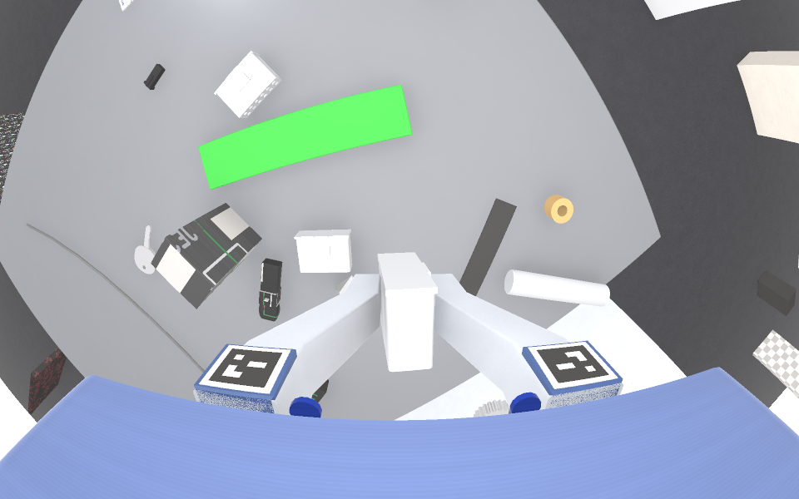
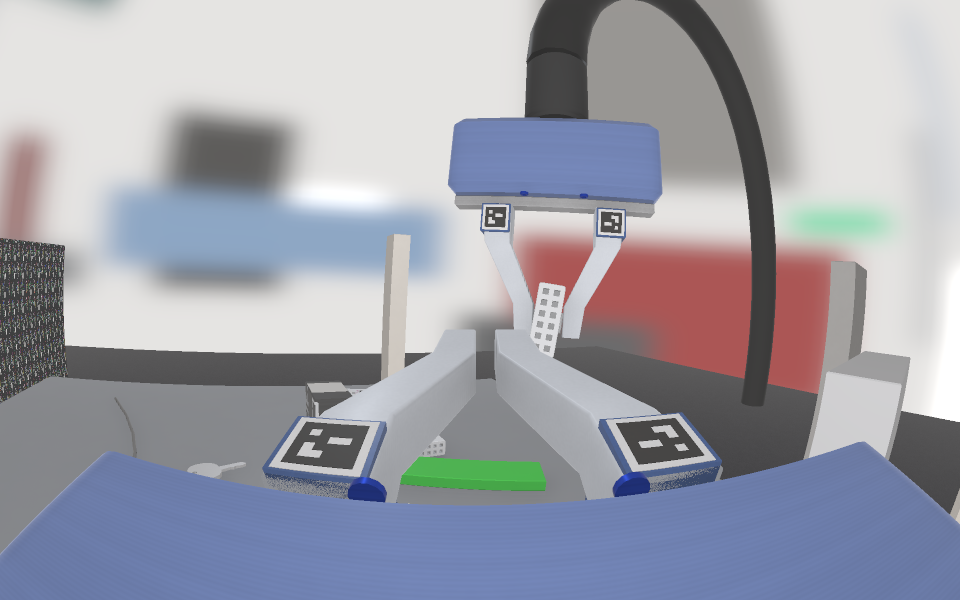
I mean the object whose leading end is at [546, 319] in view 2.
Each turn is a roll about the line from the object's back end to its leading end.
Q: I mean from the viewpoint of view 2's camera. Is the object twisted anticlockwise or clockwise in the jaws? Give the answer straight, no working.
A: Clockwise
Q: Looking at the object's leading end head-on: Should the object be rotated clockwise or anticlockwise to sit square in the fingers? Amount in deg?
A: 6° anticlockwise
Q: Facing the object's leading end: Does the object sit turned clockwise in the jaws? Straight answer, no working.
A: Yes
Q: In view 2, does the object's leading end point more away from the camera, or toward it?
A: Toward
